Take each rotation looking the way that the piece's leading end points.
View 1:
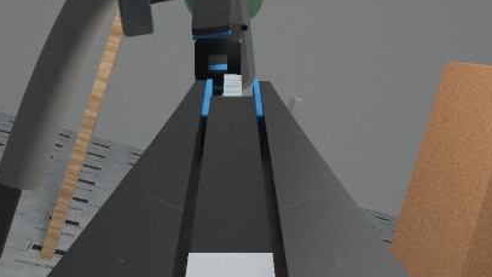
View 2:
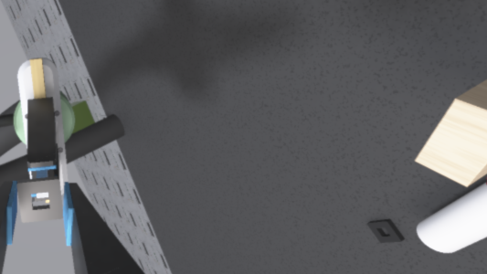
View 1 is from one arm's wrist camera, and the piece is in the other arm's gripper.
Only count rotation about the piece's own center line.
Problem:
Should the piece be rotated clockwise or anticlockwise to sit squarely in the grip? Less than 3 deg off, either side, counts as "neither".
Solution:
Clockwise
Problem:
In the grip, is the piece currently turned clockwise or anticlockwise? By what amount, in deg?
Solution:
Anticlockwise, 7 deg
